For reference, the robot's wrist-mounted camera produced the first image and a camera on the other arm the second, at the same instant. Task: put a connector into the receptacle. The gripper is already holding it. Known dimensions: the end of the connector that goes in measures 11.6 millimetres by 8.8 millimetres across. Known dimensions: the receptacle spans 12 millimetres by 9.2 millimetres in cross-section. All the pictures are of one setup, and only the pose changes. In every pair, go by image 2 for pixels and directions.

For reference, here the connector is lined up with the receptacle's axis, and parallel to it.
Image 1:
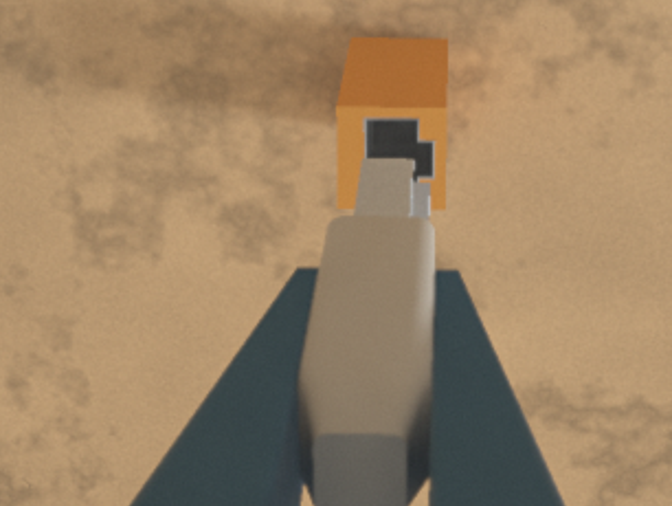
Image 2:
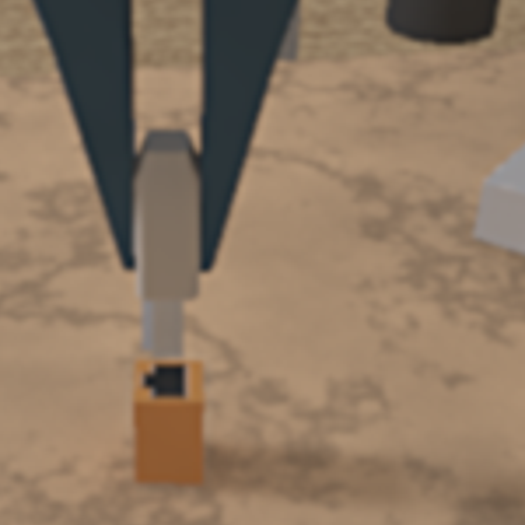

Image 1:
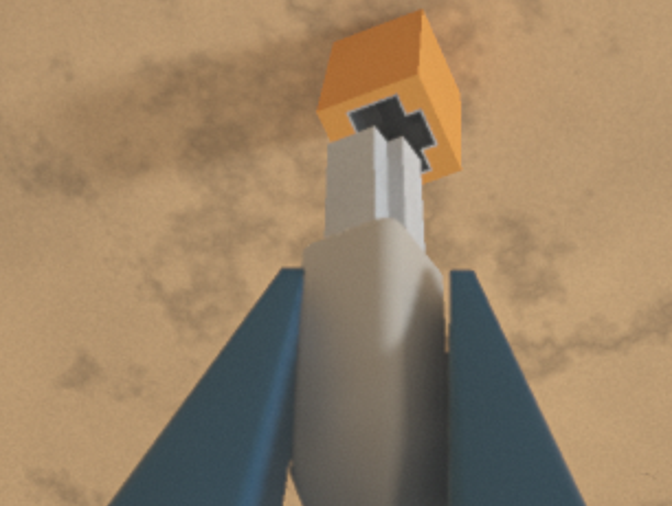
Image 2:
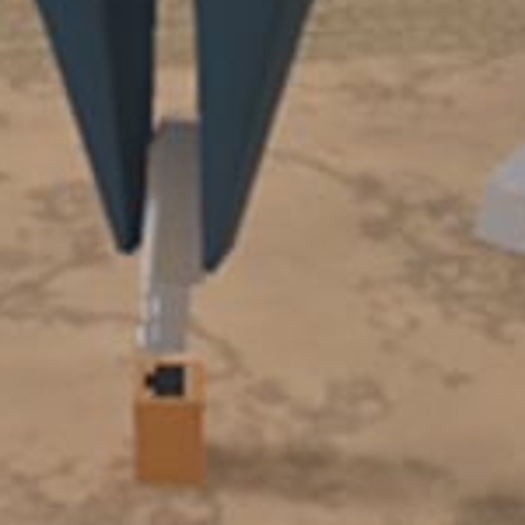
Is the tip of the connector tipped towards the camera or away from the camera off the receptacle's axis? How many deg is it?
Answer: towards, 19.3°
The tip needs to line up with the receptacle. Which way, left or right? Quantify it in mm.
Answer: right, 0.1 mm
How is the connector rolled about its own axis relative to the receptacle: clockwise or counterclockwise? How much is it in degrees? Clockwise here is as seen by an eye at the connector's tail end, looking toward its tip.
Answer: counterclockwise, 3.7°
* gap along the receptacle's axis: 11.8 mm

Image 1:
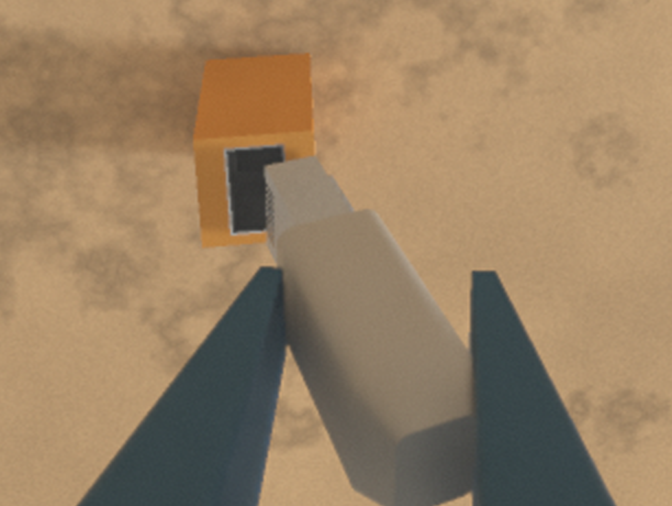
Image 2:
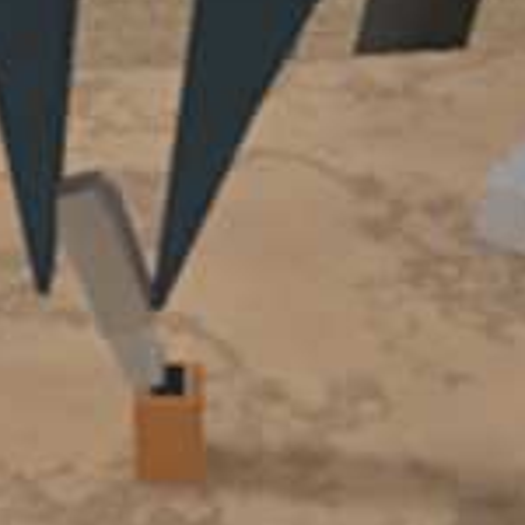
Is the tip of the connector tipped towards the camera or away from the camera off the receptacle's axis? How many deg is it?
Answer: towards, 2.3°
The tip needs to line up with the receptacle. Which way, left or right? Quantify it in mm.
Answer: right, 4.2 mm
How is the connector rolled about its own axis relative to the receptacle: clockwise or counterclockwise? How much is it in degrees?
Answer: clockwise, 1.8°
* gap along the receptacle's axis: 1.7 mm

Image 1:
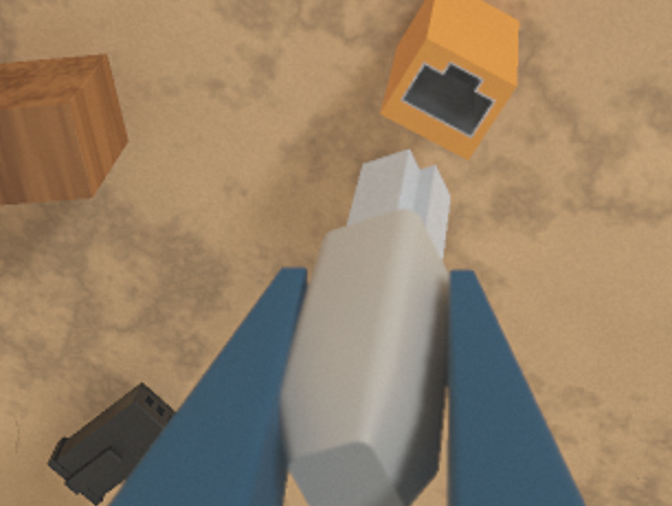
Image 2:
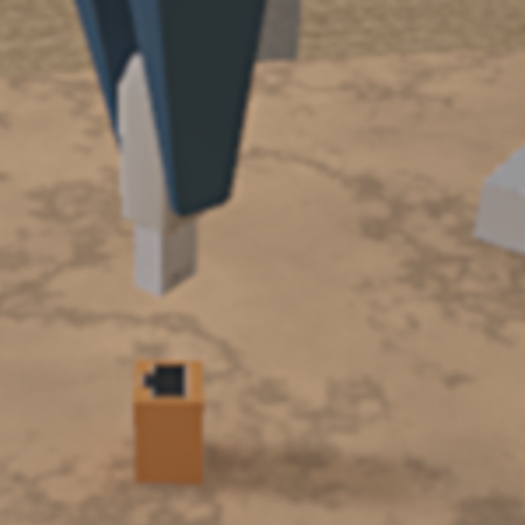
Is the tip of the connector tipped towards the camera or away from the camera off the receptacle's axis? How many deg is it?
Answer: 0.0°
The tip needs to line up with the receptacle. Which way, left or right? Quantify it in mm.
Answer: right, 0.3 mm
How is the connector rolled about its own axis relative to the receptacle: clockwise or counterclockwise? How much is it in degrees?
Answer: clockwise, 38.0°
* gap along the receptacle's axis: 28.1 mm

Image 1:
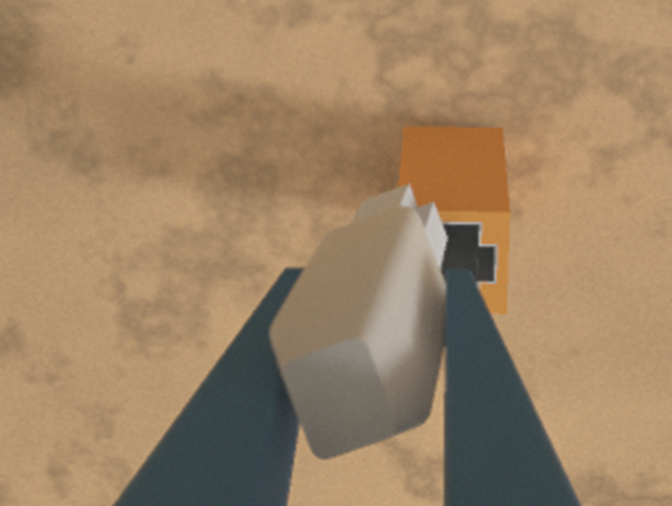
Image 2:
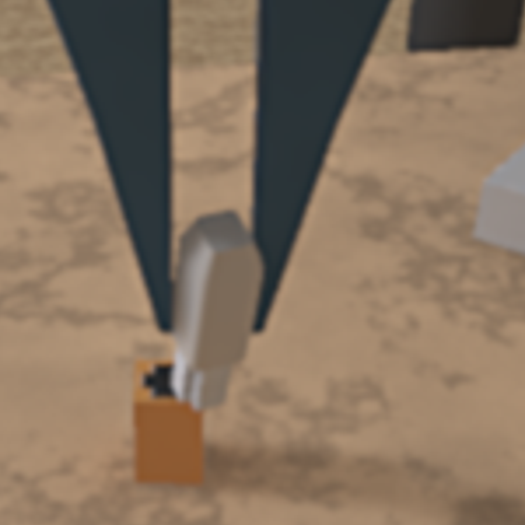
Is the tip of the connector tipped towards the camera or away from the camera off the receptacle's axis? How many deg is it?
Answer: away, 15.2°
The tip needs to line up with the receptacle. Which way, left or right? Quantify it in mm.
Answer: left, 6.8 mm
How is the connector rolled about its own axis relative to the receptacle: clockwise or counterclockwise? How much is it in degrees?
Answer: counterclockwise, 22.6°
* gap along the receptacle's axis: 2.7 mm

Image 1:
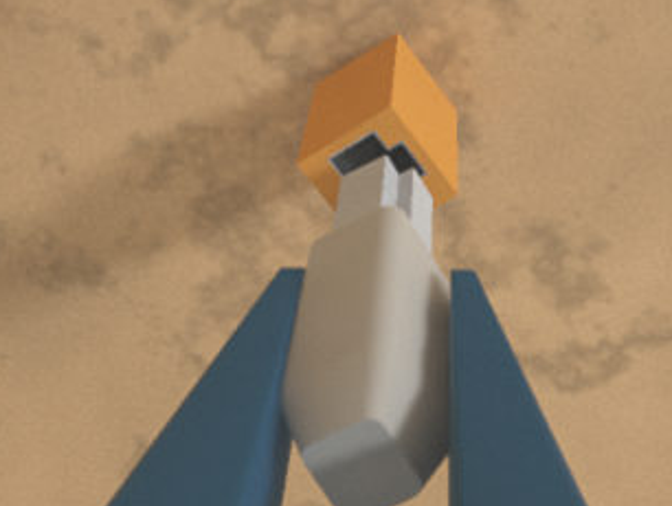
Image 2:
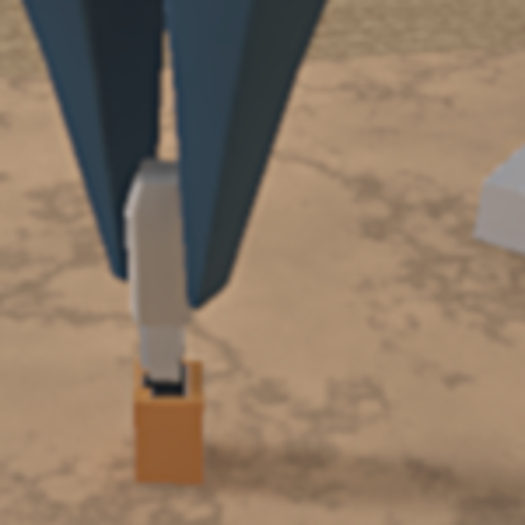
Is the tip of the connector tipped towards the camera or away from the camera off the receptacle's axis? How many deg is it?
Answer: away, 1.2°
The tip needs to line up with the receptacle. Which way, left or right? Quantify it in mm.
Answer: right, 0.3 mm
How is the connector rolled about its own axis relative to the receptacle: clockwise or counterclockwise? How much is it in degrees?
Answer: clockwise, 5.5°
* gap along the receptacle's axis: 3.1 mm
